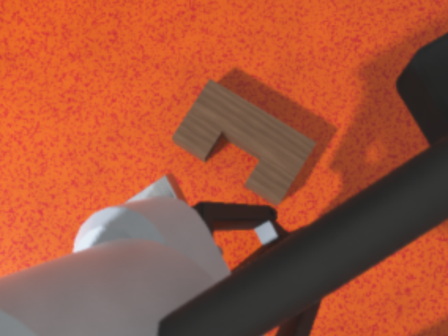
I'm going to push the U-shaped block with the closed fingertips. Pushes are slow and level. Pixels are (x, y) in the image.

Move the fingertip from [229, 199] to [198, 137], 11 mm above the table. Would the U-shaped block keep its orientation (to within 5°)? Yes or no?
No
